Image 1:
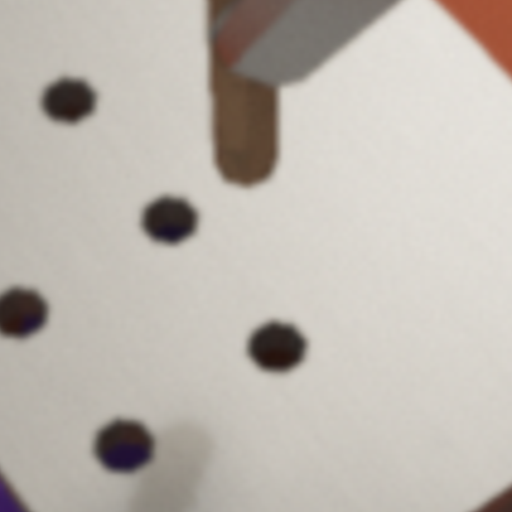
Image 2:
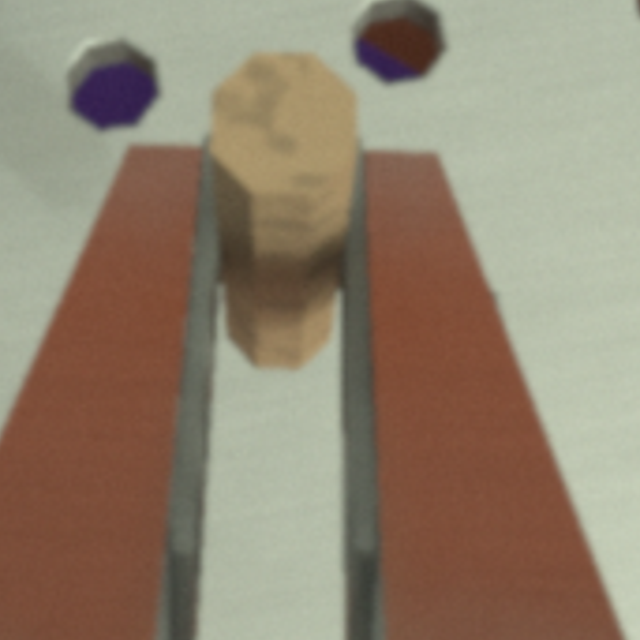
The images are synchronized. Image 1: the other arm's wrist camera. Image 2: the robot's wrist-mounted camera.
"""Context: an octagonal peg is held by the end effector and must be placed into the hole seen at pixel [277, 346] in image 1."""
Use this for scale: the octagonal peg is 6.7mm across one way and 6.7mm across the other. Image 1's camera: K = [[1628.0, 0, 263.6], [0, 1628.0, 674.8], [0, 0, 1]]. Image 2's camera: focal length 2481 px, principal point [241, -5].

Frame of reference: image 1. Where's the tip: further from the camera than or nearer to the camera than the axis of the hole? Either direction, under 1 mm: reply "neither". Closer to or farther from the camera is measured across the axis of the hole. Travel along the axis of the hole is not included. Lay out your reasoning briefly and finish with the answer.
Tip at [246, 161], hole at [277, 346]
Gap along the axis ≈ 24.2 mm
Pushed straight in, it lands at [248, 287]
Its miss has a component of 59.3 px further from the camera
Scale that way ≈ 7.19 px/mm
Offset = 59.3 / 7.19 = 8.2 mm
So: Further
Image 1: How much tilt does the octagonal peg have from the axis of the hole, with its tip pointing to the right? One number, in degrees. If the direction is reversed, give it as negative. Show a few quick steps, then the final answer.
Tip at [246, 161]
10 mm back along its center line: [245, 98]
If it were straight, that would be at [245, 98]
The difference has a component of 0.0 px to the right
At about 9.83 px/mm, that's 0.0 / 9.83 = 0.0 mm
Its tail end leans asin(0.0 / 10) = 0° that way
So: 0
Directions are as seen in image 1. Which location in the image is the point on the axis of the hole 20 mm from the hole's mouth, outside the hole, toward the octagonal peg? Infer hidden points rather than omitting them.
[278, 249]
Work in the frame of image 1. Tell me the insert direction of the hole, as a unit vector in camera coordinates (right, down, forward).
[0.00, 0.34, 0.94]
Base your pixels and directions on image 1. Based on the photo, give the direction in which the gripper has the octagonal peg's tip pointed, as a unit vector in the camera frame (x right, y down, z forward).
[0.00, 0.34, 0.94]
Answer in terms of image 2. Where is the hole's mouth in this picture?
[156, 370]
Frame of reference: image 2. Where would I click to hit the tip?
[278, 317]
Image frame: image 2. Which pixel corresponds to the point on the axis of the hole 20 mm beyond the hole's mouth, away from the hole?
[144, 320]
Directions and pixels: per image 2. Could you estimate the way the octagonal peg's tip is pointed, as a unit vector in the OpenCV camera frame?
[0.01, 0.31, 0.95]
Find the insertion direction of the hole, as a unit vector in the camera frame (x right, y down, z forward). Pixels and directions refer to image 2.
[0.01, 0.31, 0.95]
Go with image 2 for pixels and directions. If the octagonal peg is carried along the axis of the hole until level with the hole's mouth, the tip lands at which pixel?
[277, 378]
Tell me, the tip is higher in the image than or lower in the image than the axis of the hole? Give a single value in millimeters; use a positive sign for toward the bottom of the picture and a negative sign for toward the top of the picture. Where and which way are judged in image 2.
0.6
